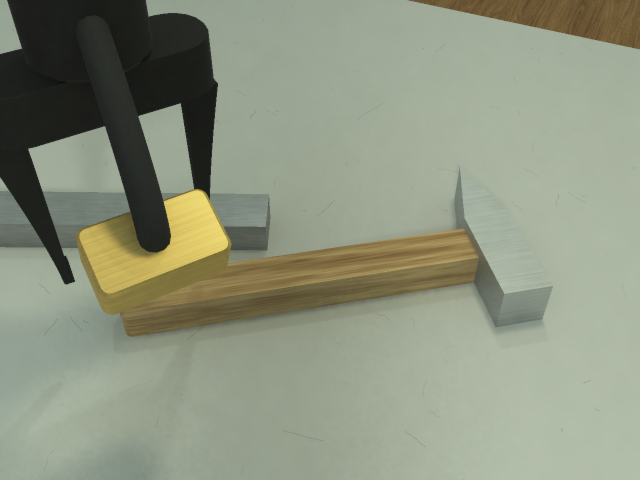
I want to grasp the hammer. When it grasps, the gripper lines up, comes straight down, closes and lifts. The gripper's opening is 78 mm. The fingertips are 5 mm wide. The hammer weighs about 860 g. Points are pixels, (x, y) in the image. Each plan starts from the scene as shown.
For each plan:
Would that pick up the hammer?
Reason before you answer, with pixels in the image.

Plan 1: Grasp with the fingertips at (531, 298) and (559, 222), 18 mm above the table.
Way in: a finger hits the hammer at (538, 284).
Answer: No

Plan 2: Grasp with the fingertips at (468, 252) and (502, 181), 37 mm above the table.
Way in: clear.
Between the pads: nothing. They close 5 mm short of it.
Answer: No
